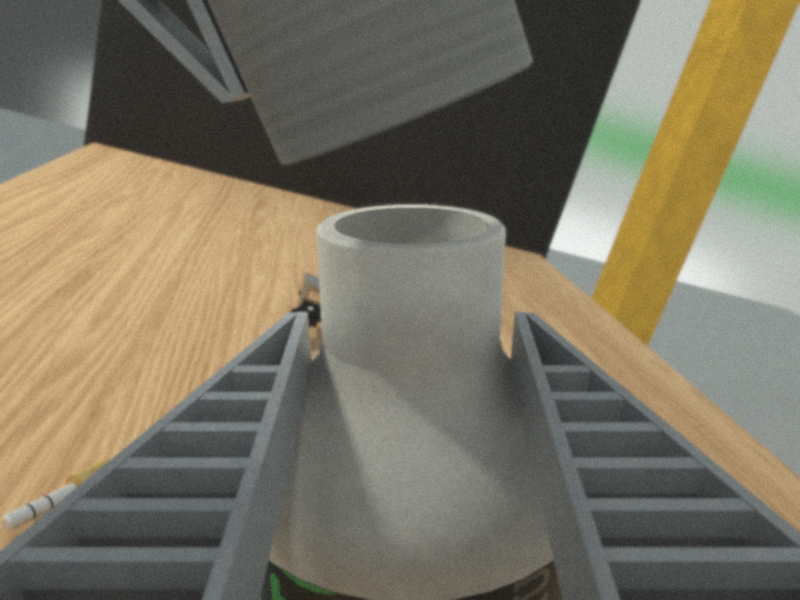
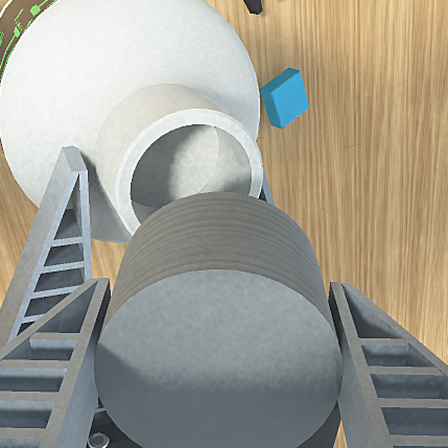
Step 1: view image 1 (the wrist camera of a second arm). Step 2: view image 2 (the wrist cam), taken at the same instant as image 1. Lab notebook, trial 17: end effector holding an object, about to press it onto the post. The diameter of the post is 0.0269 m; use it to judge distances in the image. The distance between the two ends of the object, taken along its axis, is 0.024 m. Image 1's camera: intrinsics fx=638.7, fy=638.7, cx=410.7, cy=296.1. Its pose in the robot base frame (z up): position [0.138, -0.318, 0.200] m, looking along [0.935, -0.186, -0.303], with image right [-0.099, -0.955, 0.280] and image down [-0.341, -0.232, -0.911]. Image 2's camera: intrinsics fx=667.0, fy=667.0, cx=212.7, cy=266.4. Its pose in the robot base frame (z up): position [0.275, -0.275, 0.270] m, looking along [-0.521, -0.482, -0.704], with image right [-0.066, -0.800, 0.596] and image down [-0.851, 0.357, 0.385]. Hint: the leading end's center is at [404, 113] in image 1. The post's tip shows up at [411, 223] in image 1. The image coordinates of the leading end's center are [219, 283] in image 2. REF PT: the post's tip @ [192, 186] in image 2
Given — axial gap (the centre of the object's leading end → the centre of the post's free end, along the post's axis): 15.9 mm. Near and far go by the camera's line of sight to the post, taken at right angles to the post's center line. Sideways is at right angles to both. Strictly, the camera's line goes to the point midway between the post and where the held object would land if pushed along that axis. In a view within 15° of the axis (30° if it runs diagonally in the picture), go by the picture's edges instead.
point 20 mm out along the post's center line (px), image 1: [411, 76]
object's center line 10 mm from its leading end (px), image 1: [372, 29]
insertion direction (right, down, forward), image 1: [0.00, 0.94, 0.34]
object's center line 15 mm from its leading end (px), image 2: [218, 337]
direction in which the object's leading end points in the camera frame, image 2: [0.02, -0.48, 0.88]
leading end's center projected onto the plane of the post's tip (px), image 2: [188, 240]
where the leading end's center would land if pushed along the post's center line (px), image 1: [405, 242]
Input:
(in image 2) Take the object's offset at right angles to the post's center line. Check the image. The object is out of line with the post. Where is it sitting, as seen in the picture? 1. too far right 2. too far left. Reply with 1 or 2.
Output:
2
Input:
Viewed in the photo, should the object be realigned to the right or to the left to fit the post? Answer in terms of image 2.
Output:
Right
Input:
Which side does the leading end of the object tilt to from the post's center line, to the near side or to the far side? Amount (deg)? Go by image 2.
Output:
far side, 13 degrees
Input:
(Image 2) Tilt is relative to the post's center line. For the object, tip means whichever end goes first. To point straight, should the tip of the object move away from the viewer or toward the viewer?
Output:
toward
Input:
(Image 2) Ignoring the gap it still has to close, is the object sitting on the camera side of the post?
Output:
No
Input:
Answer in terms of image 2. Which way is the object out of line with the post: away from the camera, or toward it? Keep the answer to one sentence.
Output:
It is out of line away from the camera.
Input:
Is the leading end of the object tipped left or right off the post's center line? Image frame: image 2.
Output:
right
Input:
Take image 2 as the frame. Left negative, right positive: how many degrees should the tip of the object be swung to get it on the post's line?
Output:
-17°
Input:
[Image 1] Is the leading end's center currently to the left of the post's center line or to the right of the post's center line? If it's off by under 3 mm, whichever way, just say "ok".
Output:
ok
